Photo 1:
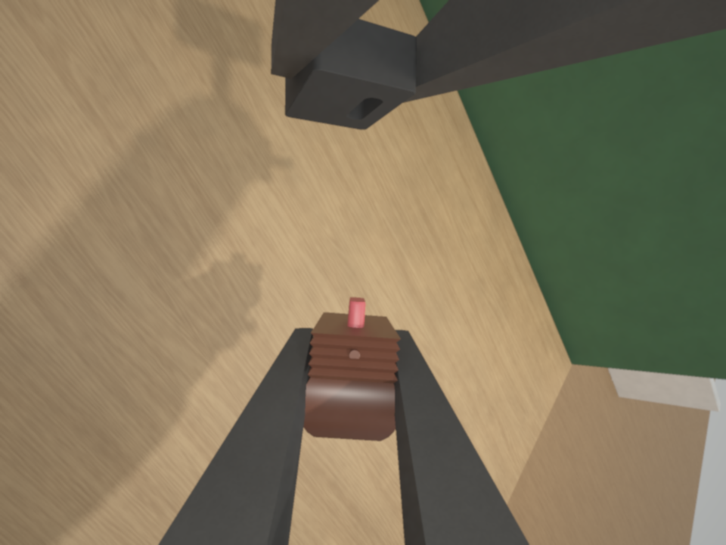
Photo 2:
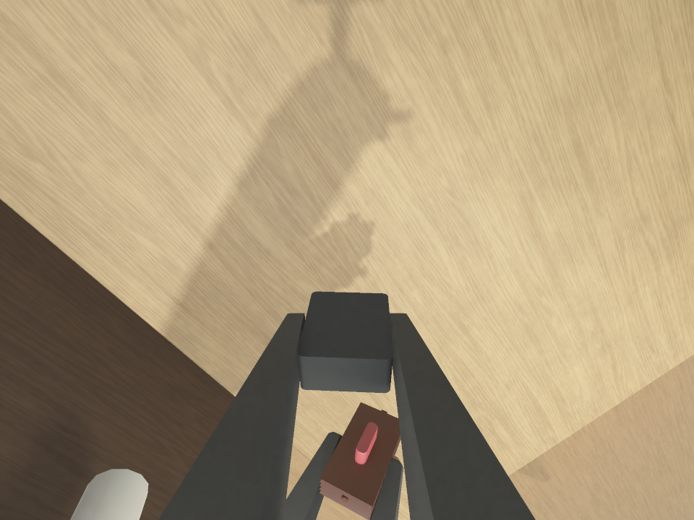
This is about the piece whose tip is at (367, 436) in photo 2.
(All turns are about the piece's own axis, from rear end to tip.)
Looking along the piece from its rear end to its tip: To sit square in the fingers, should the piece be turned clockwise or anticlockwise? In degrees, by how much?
0°
